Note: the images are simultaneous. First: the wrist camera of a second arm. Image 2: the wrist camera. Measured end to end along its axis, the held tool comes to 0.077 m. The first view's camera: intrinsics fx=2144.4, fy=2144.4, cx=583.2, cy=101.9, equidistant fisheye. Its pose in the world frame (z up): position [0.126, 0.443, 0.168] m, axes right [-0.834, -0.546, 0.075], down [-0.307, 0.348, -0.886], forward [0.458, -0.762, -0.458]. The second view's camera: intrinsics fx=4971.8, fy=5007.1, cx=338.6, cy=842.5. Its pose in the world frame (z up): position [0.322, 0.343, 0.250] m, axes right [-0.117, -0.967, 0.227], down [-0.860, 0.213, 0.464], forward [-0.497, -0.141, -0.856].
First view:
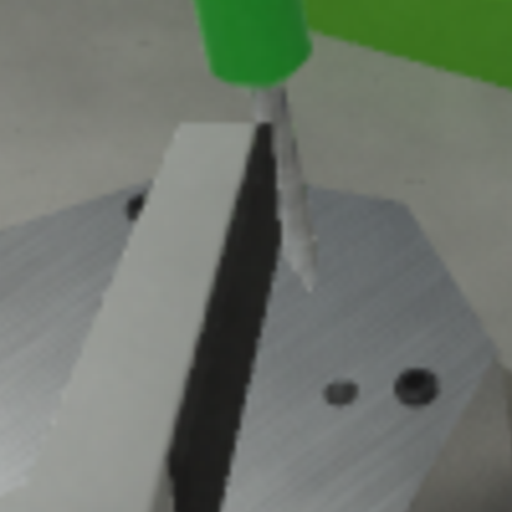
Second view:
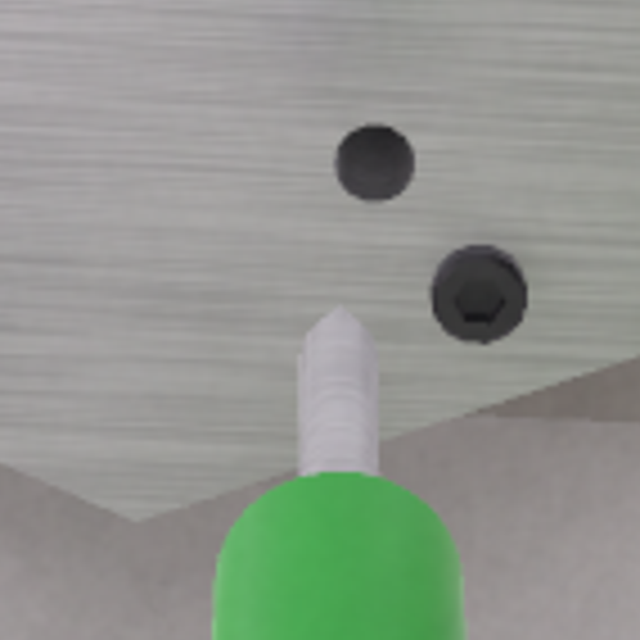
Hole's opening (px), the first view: (341, 393)
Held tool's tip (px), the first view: (310, 289)
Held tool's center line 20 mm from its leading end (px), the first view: (274, 123)
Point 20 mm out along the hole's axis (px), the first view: (308, 243)
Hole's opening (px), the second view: (374, 163)
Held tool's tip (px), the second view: (339, 311)
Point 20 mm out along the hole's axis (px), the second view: (377, 329)
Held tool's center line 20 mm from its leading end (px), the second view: (339, 502)
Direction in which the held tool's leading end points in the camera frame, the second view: [0.00, -0.47, 0.89]
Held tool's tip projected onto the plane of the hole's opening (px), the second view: (339, 182)
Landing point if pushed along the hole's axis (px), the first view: (336, 405)
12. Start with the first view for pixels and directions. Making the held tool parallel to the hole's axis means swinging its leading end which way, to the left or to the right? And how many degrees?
0.0 deg
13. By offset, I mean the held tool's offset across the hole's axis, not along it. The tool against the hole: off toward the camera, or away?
toward the camera
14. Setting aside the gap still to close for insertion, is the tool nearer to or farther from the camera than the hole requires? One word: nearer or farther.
nearer
